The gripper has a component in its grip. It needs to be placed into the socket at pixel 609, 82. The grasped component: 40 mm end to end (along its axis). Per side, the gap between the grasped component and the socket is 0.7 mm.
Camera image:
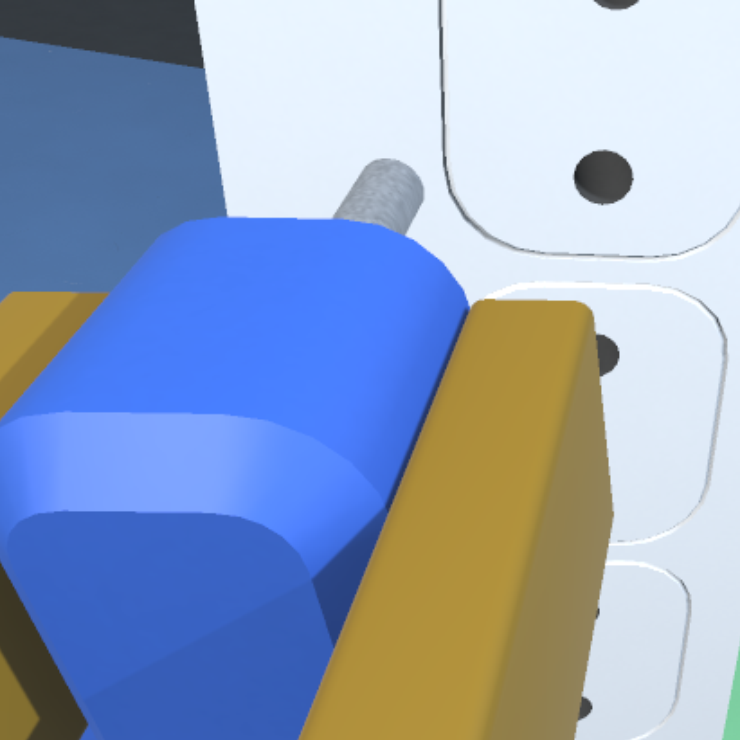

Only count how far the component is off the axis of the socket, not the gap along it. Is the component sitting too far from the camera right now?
Yes
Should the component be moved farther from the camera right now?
No
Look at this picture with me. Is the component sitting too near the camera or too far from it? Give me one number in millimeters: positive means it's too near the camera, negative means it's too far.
-5.0 mm
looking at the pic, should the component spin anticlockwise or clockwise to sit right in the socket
clockwise
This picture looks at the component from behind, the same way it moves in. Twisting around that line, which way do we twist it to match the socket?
Clockwise.
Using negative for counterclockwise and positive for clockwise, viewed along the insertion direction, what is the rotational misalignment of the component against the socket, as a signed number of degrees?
-8°
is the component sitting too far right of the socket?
no
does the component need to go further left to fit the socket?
no
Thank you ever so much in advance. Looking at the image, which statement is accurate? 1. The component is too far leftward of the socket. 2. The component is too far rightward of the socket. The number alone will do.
1
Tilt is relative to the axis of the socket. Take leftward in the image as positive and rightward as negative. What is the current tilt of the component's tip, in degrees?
-12°
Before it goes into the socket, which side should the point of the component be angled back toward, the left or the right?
It should be angled back toward the left.
